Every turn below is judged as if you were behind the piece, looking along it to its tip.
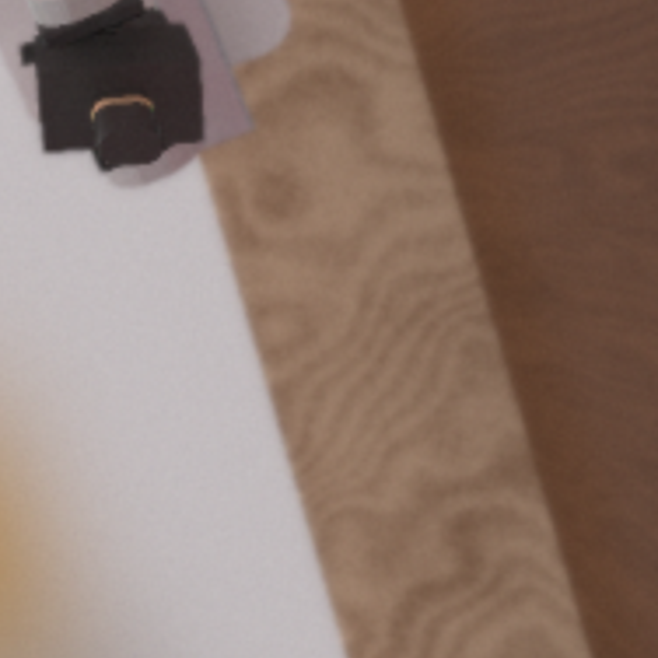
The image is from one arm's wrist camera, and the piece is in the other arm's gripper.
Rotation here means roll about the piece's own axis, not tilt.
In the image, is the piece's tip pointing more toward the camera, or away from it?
Toward

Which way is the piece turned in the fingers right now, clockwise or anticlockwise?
Anticlockwise
